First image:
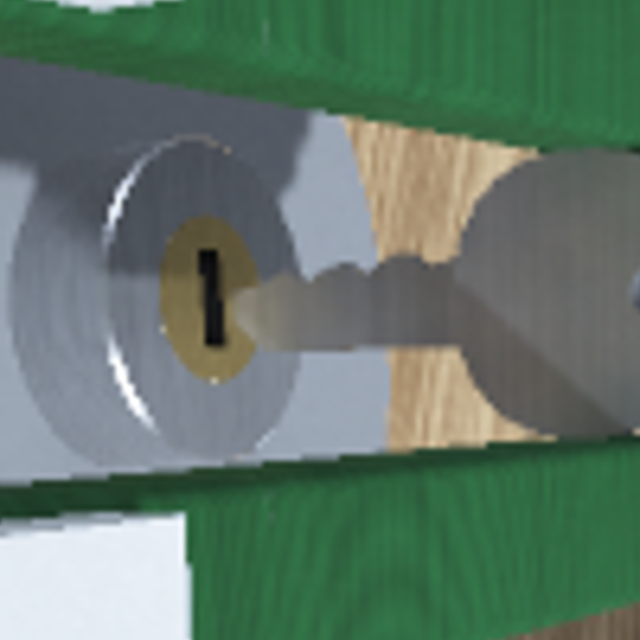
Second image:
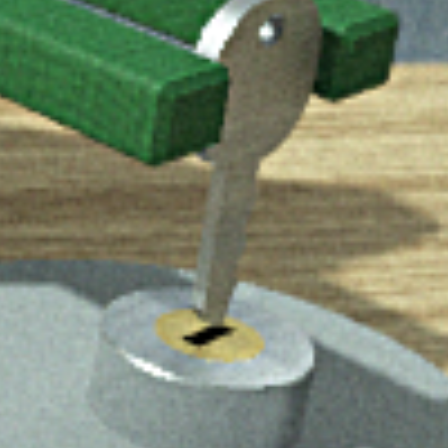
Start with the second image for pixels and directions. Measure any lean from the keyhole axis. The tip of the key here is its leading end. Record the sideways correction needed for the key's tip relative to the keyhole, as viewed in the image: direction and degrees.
Left, 1.6°
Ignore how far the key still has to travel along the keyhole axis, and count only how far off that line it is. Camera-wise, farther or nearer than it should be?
Nearer
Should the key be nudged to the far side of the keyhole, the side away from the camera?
Yes
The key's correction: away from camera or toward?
Away from the camera.
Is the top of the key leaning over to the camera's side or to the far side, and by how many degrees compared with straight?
To the camera's side, 3.3 degrees.
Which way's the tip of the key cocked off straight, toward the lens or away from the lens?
Away
